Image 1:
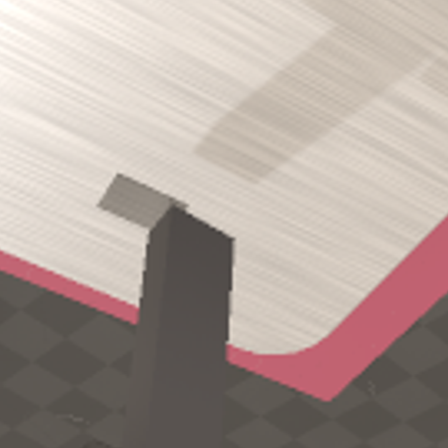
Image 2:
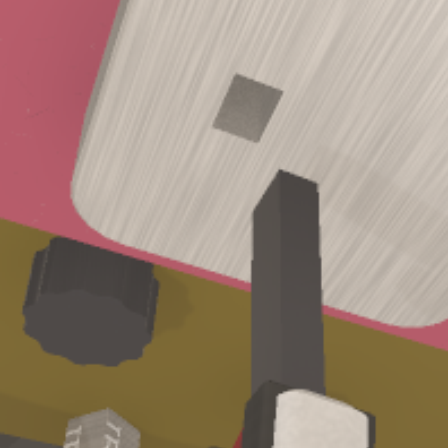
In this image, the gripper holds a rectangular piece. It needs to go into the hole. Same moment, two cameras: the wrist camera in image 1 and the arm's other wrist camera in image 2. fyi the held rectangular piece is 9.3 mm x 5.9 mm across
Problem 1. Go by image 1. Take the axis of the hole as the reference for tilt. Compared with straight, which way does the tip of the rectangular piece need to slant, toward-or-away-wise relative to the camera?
Toward the camera

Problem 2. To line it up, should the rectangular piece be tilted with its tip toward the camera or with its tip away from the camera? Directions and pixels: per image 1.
Tilt it 3.3° with its tip toward the camera.
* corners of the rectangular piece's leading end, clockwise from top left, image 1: (172, 203), (234, 238), (209, 266), (148, 233)
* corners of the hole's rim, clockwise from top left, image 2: (235, 73), (284, 91), (257, 143), (211, 127)
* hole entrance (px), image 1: (142, 205)
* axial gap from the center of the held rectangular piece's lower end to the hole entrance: 9.9 mm

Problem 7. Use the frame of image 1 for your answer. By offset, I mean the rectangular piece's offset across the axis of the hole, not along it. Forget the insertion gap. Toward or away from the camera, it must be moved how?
Away from the camera

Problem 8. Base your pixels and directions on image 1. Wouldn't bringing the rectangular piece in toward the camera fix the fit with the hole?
No
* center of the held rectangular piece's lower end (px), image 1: (191, 236)
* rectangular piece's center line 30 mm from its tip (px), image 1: (173, 419)
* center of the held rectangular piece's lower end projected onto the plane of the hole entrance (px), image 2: (287, 147)
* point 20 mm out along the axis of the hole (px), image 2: (237, 216)
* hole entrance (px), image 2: (247, 109)
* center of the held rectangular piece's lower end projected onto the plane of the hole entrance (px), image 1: (196, 181)

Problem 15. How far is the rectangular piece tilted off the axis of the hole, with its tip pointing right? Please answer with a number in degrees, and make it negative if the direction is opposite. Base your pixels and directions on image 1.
0.6

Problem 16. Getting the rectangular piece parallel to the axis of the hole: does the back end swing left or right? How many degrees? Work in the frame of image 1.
right, 0.6 degrees
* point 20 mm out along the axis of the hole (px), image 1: (129, 320)
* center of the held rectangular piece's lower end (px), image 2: (284, 197)

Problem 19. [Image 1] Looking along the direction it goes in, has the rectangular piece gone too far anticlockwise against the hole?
No

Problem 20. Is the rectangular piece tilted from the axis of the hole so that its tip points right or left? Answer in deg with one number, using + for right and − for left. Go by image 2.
-3.2

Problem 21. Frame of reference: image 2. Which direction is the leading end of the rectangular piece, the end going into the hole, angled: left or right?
left

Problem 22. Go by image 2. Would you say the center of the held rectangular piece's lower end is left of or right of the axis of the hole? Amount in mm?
right, 6.2 mm

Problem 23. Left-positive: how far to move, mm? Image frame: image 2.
6.2 mm
